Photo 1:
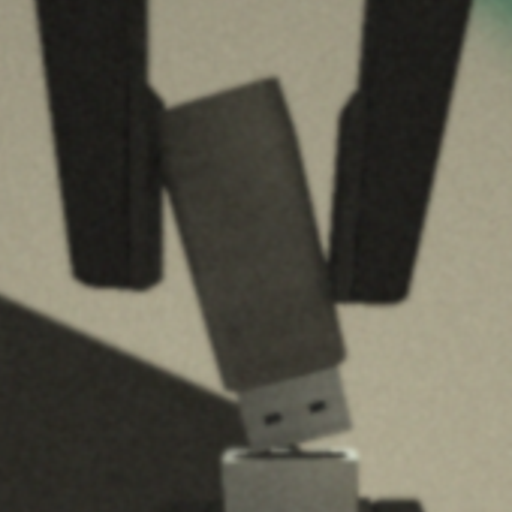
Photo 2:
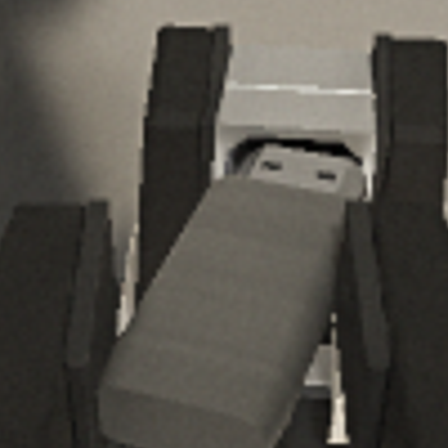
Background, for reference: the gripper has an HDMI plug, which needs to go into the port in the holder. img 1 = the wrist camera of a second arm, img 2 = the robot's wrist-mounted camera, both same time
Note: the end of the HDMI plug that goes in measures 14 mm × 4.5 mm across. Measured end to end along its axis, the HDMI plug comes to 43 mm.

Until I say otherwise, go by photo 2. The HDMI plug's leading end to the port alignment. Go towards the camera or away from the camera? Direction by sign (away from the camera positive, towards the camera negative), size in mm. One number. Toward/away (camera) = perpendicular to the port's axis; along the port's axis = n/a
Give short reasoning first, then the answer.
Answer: Photo 2: tip at [307, 167], port at [293, 162]
Photo 1: tip at [302, 439], port at [290, 455]
Let g be the gap along the axis, d the offset away from photo 2's camera, and s the offset to the right in photo 2
s ≈ 1.7 mm
In photo 2 it looks 0.4 mm out along the axis: 0.48 g + 0.88 d - 0.01 s = 0.4
In photo 1 it looks 2.2 mm out along the axis: 0.99 g - 0.17 d = 2.2
Solving: g = 2.1 mm, d = -0.7 mm
=> 0.7

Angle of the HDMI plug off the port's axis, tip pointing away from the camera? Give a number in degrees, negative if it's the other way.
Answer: -5

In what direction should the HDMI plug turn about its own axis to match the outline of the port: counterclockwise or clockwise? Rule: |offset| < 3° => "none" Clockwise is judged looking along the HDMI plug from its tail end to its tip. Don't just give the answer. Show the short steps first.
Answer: Across its tip, its midline runs from [248, 156] to [368, 178]
Matched to the port, that would run from [248, 156] to [368, 179]
So it's rolled about 1° counterclockwise
=> none

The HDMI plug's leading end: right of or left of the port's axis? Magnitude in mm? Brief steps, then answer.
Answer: Tip at [307, 167], port at [293, 162]
Gap along the axis ≈ 2.1 mm
Pushed straight in, it lands at [308, 158]
Its miss has a component of 14.8 px right
Scale that way ≈ 8.74 px/mm
Offset = 14.8 / 8.74 = 1.7 mm
=> Right, 1.7 mm
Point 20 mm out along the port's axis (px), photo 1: [288, 304]
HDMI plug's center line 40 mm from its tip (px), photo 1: [221, 125]
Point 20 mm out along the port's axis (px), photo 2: [287, 257]
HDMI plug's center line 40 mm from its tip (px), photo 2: [187, 407]
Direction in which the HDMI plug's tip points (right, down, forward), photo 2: [0.35, -0.59, 0.73]
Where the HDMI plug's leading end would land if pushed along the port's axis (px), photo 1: [302, 454]
